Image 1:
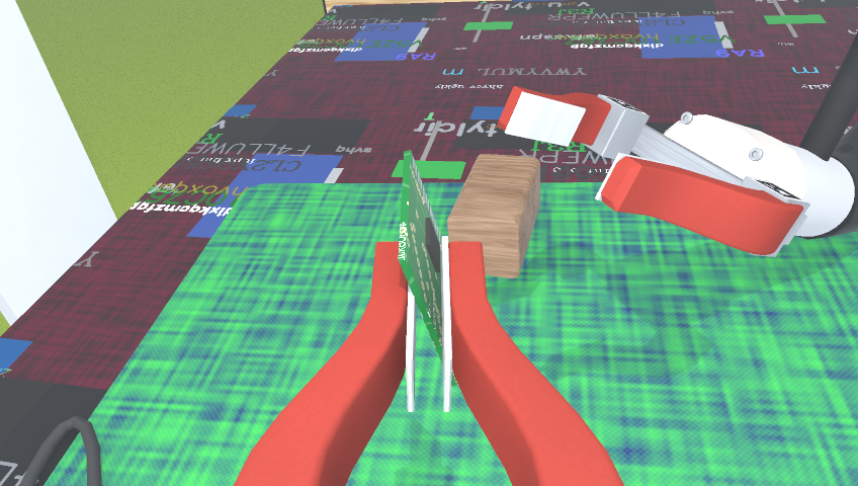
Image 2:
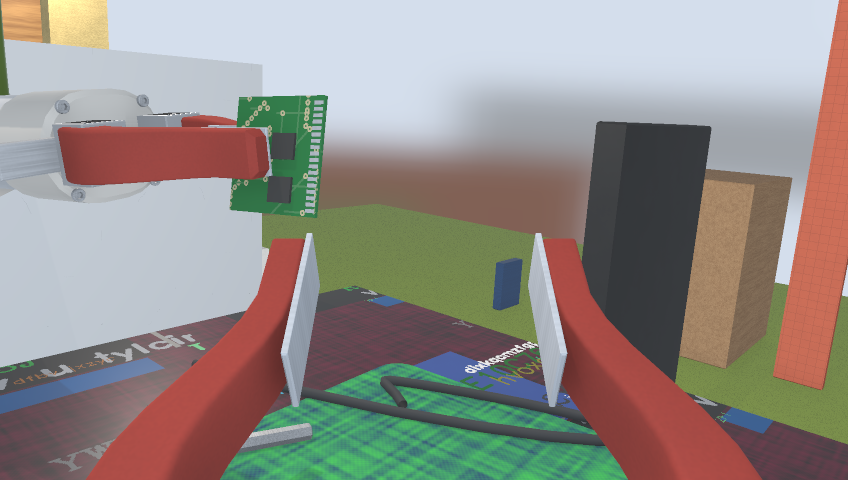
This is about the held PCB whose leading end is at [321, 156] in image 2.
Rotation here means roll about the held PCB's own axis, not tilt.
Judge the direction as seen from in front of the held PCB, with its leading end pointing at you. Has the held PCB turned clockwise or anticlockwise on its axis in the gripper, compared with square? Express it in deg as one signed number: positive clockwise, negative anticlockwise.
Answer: 15.8
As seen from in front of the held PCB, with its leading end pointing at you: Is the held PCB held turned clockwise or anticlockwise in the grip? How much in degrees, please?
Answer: 15.8 deg clockwise
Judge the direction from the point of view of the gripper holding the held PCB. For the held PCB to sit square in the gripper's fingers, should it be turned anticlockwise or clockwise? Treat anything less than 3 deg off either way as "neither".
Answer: Clockwise
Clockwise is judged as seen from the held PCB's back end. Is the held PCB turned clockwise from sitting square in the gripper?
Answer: No
